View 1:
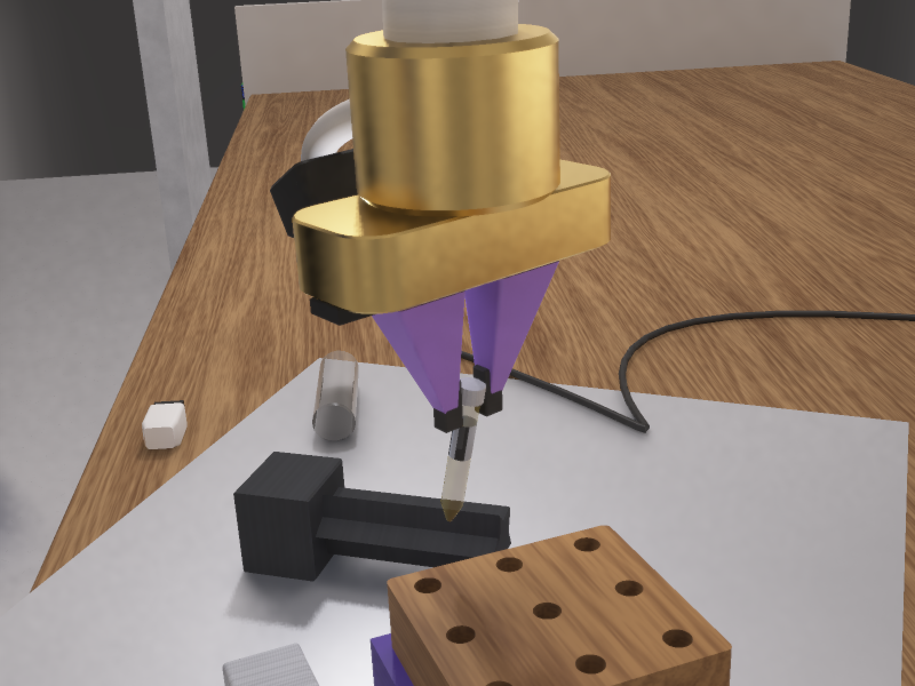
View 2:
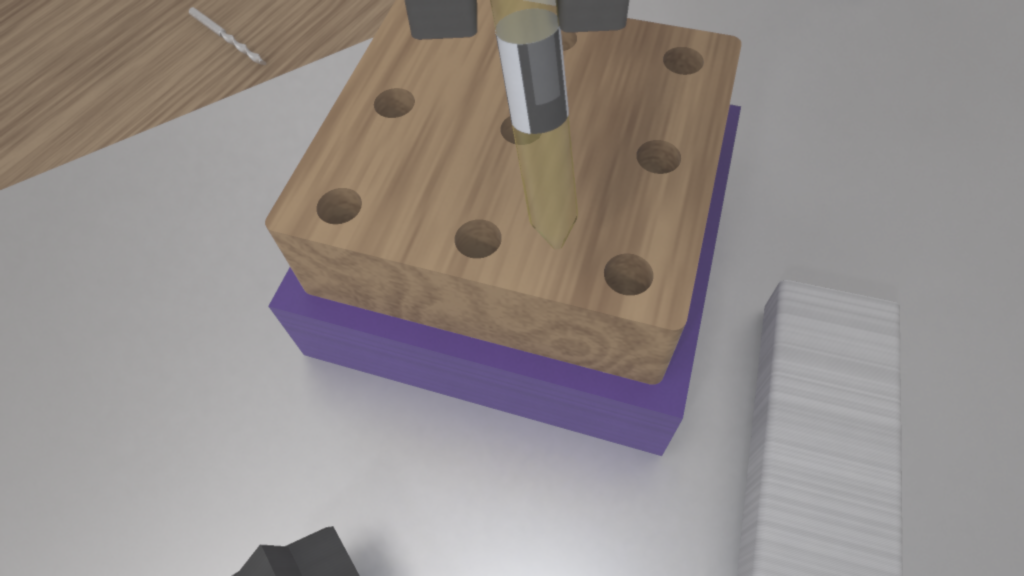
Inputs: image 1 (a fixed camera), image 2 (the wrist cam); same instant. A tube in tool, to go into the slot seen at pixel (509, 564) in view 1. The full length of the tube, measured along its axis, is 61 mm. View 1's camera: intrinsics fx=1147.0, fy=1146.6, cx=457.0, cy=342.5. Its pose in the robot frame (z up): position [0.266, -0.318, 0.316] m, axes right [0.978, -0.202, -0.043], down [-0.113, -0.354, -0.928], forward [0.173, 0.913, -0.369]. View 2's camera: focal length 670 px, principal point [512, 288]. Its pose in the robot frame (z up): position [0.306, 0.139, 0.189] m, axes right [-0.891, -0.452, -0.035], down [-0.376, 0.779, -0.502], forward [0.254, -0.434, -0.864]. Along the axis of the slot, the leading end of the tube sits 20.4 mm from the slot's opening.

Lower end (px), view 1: [449, 520]
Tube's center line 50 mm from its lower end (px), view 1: [467, 409]
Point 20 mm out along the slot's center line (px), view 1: [508, 521]
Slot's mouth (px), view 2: [478, 238]
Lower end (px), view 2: [557, 245]
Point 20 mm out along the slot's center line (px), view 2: [470, 182]
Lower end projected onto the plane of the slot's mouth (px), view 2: [555, 297]
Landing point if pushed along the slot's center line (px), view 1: [451, 564]
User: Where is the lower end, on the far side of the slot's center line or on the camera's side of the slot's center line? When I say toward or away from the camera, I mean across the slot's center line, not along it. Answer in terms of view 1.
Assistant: Far side
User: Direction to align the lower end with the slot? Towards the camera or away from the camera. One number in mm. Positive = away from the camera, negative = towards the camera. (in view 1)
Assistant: -2
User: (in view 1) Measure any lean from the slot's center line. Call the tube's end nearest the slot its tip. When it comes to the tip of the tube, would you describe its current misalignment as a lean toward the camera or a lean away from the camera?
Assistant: Away
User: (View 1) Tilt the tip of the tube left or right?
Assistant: Right
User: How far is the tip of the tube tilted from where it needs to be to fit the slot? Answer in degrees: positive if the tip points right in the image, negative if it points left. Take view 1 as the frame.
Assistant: -10°
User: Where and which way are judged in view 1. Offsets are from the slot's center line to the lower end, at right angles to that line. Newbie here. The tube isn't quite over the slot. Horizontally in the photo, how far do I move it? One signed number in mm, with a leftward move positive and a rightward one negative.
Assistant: -23 mm
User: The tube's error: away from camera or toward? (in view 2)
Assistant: Toward the camera.
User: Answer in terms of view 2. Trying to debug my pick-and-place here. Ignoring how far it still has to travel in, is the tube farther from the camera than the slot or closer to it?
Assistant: Closer
